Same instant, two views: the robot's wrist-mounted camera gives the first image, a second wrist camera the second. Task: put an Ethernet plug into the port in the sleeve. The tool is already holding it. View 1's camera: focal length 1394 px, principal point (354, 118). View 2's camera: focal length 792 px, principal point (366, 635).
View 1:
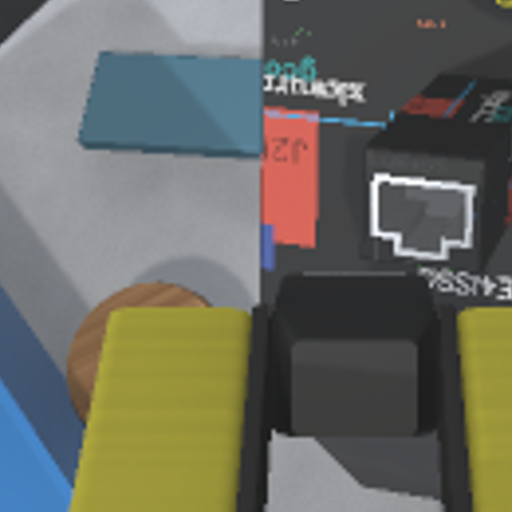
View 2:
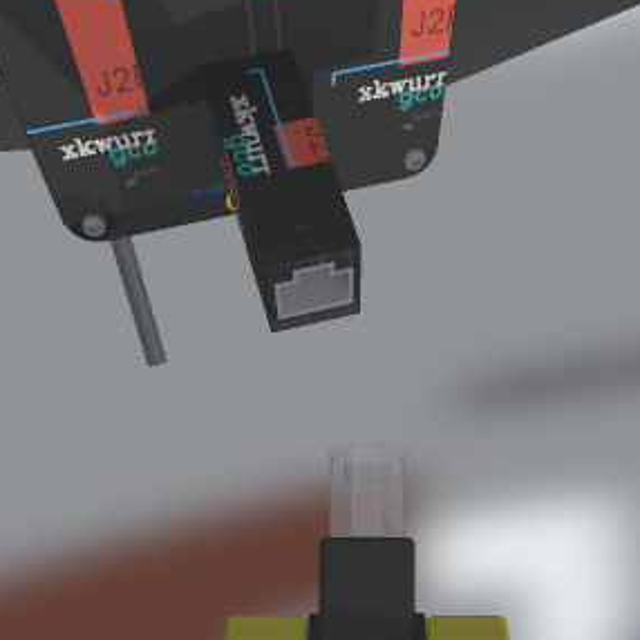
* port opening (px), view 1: (422, 211)
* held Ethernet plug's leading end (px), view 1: (354, 299)
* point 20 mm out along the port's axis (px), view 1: (383, 261)
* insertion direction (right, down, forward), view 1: [0.28, -0.24, 0.93]
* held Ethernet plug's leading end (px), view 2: (366, 454)
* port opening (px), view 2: (314, 293)
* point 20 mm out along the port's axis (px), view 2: (346, 390)
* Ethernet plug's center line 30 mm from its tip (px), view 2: (366, 636)
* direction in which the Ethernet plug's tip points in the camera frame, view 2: [0.00, -1.00, 0.09]
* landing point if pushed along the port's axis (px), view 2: (314, 293)
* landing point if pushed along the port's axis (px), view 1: (422, 211)
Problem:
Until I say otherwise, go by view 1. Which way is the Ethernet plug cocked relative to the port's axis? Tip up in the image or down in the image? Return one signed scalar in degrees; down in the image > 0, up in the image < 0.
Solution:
11
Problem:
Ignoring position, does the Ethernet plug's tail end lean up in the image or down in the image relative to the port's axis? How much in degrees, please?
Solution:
up, 11°
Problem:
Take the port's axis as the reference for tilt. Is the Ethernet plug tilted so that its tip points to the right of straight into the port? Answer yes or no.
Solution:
no
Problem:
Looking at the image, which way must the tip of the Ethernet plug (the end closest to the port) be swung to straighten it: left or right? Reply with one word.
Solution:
right
